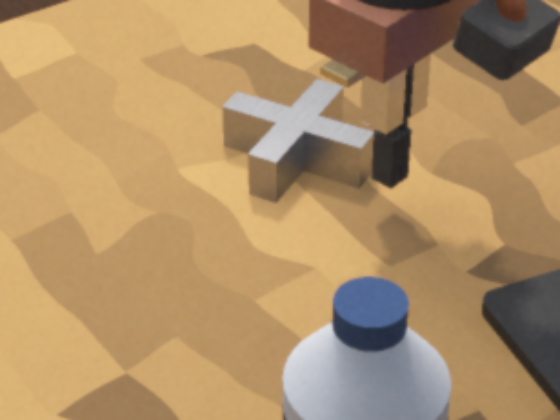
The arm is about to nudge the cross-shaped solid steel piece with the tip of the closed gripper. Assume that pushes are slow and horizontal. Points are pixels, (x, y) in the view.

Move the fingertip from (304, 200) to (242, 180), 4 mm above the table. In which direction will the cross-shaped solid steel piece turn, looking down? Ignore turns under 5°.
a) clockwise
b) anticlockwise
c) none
a
